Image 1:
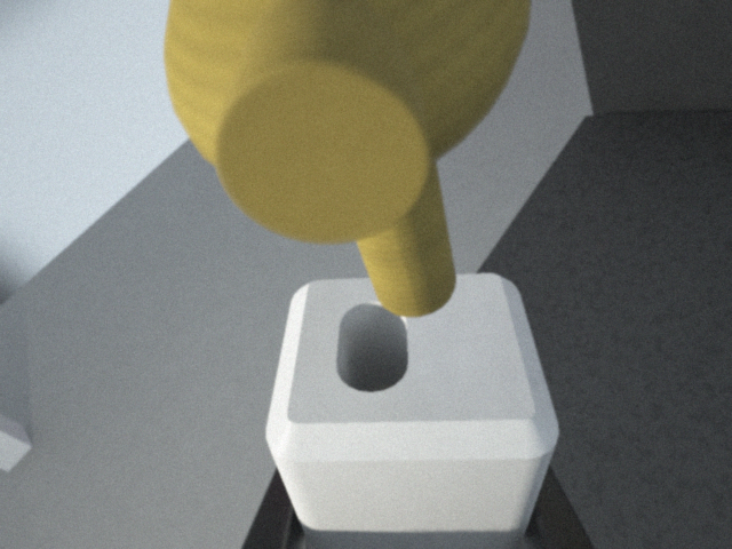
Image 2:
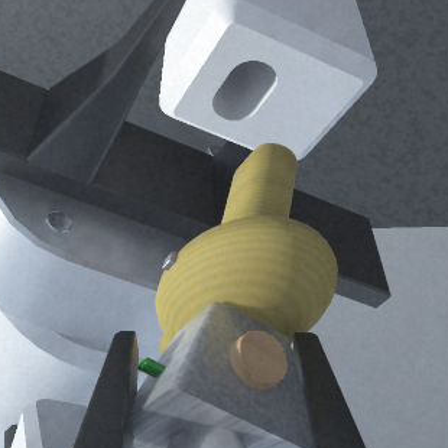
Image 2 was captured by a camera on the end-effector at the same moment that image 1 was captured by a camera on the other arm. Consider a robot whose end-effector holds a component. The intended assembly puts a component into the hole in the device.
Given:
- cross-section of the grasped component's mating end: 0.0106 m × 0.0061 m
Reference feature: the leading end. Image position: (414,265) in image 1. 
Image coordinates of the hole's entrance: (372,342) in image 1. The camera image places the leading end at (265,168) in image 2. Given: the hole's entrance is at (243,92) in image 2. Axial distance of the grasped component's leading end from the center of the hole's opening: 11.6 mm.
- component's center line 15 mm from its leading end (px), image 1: (368,89)
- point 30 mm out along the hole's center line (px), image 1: (336,2)
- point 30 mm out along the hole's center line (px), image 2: (251,263)
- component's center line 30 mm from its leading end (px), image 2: (220,378)
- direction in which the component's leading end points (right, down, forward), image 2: [0.28, -0.68, 0.68]
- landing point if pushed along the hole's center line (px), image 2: (261,112)
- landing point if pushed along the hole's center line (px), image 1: (415,358)

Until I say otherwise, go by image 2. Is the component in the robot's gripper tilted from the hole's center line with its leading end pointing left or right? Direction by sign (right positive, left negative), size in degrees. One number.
11.5

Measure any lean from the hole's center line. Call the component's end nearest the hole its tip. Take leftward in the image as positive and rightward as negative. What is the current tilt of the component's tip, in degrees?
-11.5°

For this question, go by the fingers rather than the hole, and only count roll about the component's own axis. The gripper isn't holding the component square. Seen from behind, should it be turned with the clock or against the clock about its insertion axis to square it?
It should be turned against the clock.

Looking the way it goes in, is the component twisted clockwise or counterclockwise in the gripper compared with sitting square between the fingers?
It's twisted clockwise in the gripper.

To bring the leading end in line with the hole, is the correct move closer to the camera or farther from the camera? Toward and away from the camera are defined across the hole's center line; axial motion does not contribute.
closer

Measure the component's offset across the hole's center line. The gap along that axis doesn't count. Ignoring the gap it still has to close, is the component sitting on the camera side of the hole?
No

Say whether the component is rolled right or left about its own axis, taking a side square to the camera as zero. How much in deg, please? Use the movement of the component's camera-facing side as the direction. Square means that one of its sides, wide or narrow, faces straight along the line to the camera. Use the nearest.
right, 22.2 degrees

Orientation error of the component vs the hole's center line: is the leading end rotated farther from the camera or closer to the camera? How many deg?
closer, 0.1 degrees

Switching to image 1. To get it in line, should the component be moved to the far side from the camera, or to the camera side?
To the far side from the camera, 2.2 mm.

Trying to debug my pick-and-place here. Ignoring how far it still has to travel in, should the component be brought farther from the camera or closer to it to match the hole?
Farther
